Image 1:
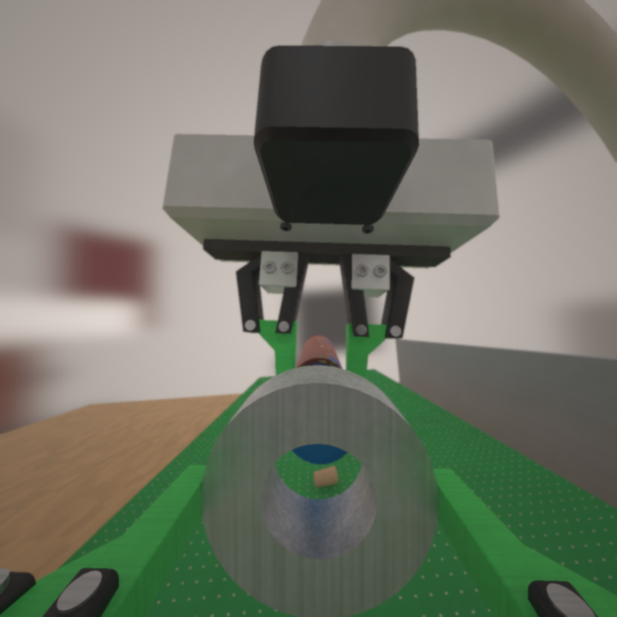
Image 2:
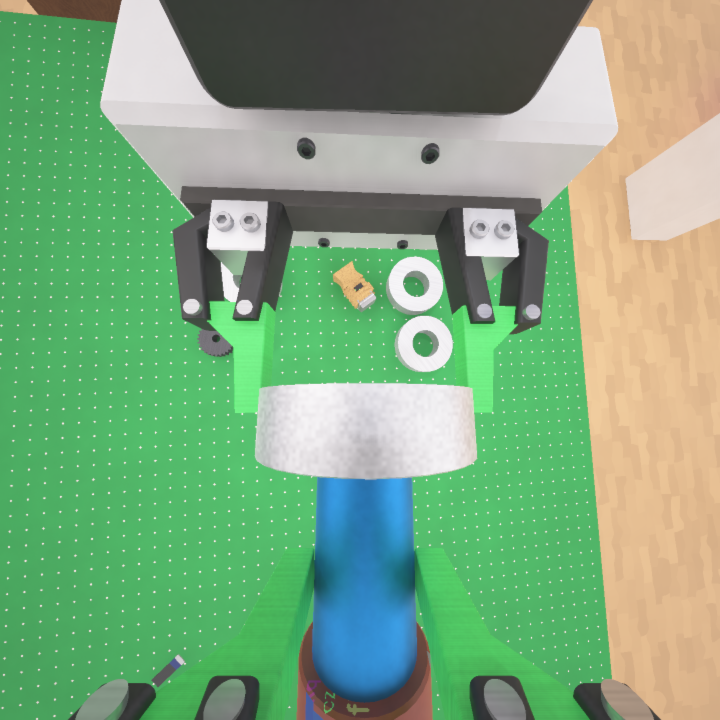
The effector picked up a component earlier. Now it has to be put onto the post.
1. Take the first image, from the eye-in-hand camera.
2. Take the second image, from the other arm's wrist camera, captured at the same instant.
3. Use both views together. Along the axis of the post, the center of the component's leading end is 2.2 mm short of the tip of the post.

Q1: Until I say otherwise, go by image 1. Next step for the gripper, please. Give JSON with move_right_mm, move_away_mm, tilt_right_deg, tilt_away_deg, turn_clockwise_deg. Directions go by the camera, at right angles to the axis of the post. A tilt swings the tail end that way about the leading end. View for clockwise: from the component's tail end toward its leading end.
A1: {"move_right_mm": 0.8, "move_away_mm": -7.7, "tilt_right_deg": 0, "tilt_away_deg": 0, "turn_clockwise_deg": 0}
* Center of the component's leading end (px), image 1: (318, 455)
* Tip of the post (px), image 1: (320, 429)
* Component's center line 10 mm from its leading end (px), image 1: (318, 479)
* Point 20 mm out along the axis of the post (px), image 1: (320, 473)
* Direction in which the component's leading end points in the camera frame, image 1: [0.02, -0.01, 1.00]
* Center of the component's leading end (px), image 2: (365, 448)
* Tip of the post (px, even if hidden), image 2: (364, 462)
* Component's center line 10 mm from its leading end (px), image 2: (365, 414)
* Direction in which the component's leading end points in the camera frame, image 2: [0.00, 0.99, -0.16]
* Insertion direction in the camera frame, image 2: [0.00, 0.99, -0.16]
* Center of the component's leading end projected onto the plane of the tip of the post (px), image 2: (365, 456)
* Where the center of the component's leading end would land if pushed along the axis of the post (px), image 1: (318, 451)
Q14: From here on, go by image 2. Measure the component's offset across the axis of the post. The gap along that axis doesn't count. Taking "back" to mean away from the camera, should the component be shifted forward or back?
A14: forward
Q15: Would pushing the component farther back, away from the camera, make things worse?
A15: Yes
